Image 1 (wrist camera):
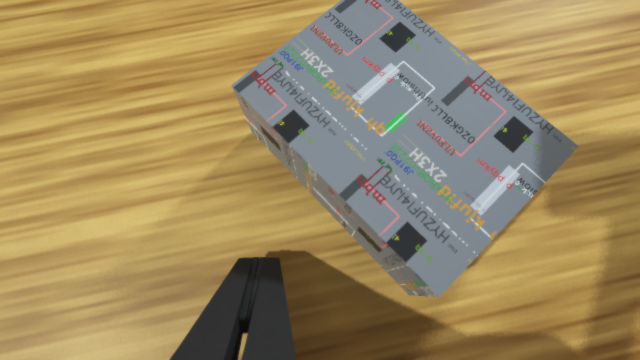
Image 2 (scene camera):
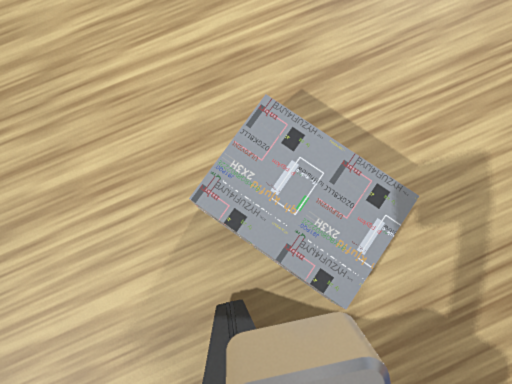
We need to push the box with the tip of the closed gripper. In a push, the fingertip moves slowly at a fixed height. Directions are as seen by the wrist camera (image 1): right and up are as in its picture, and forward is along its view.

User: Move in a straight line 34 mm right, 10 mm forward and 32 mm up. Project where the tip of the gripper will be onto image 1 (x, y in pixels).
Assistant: [347, 178]

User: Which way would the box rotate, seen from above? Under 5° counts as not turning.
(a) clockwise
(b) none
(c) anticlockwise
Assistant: b
